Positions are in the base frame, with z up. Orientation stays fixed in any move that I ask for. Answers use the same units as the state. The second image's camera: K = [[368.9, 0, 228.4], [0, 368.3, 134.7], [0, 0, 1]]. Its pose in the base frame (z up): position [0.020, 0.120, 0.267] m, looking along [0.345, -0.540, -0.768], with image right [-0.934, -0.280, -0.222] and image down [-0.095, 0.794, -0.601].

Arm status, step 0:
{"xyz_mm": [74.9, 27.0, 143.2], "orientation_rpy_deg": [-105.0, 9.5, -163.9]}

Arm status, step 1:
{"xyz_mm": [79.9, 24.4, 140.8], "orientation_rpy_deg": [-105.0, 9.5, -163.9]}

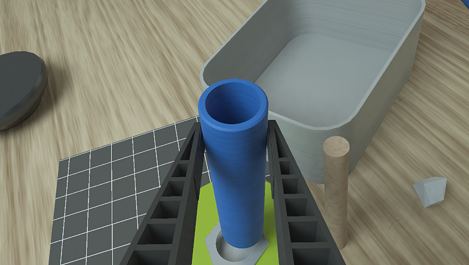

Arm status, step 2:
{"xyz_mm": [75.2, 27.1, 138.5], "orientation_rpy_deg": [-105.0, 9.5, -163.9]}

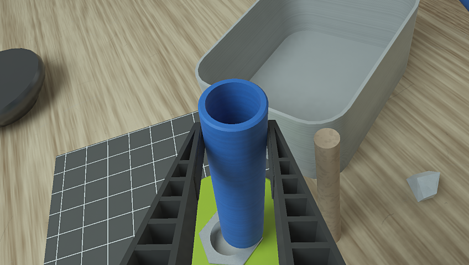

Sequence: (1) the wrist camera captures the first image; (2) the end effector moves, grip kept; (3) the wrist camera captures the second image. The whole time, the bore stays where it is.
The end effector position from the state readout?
[75.2, 27.1, 138.5]
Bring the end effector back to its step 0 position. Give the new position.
[74.9, 27.0, 143.2]
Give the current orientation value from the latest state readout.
[-105.0, 9.5, -163.9]
